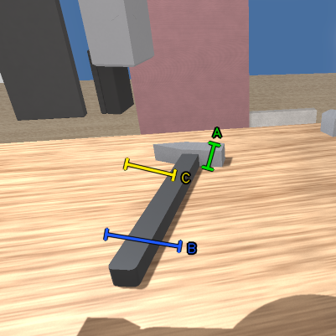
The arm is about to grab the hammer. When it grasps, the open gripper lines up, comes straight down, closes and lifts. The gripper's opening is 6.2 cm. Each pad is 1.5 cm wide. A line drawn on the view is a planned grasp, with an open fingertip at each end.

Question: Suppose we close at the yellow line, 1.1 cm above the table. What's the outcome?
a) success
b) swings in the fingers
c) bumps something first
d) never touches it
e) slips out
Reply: c
